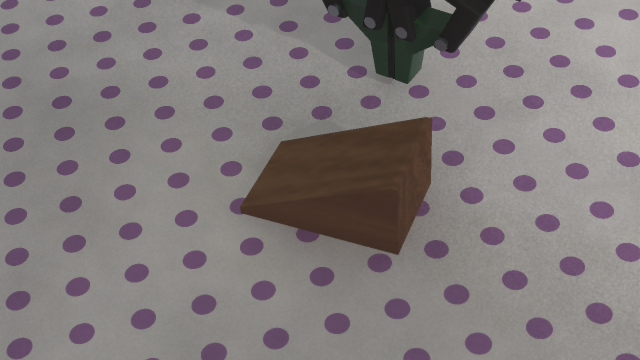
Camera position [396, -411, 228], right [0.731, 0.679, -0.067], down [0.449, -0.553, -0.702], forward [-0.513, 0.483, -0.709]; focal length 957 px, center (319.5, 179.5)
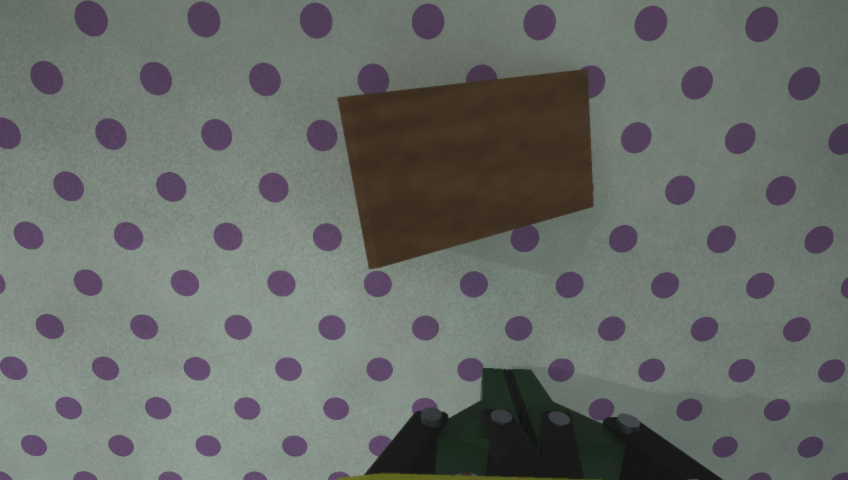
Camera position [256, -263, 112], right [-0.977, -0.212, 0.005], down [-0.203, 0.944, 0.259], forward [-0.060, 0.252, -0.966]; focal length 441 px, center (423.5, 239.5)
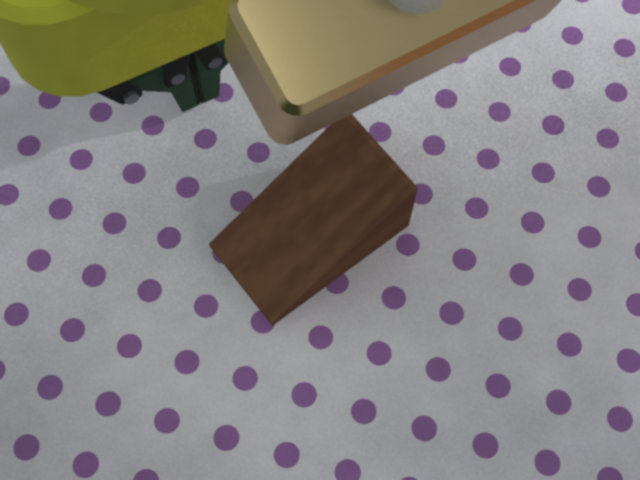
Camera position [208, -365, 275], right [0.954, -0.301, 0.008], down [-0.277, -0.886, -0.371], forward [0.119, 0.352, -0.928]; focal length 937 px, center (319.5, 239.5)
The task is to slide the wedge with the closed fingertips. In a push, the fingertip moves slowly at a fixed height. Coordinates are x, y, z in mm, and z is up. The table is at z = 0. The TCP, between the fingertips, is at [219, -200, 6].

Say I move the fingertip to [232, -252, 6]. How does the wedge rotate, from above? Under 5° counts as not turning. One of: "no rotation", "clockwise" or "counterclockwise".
counterclockwise

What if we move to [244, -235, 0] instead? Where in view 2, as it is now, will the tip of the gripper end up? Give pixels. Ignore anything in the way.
[444, 242]

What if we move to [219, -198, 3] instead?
[502, 386]

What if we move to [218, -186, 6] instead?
[496, 428]
